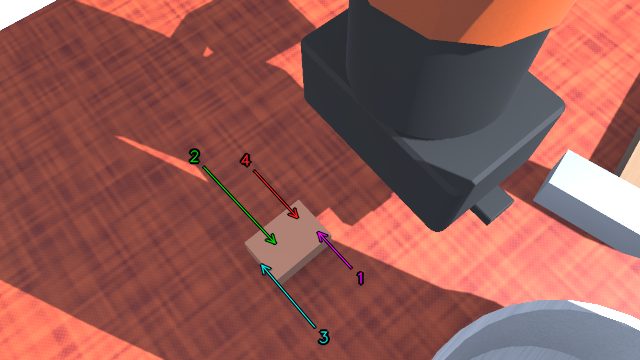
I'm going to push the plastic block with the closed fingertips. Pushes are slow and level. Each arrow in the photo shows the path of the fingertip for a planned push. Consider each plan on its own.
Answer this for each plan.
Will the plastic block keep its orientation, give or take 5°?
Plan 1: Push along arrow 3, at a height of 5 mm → No
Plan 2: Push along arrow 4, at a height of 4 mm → No
